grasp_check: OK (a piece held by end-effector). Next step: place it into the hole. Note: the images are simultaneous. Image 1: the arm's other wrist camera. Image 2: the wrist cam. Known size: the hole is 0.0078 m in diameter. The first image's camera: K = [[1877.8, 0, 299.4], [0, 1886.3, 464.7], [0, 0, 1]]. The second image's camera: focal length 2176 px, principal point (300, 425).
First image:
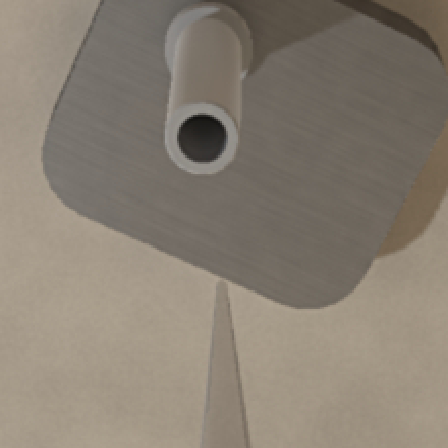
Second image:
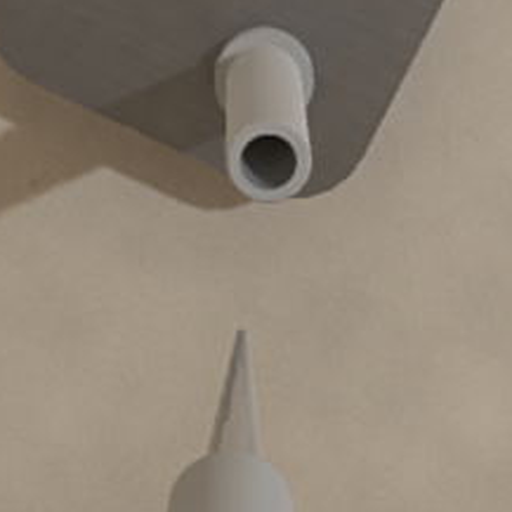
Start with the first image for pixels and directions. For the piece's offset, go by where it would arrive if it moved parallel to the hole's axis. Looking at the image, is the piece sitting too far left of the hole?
No
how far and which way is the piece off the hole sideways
3.6 mm right
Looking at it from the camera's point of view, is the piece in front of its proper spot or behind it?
front
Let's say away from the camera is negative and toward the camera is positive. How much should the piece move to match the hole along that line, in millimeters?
-2.4 mm
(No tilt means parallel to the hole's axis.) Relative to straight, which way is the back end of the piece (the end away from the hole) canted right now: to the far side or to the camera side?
Far side
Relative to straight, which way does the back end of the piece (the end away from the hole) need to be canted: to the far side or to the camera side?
Camera side
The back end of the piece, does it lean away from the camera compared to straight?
Yes
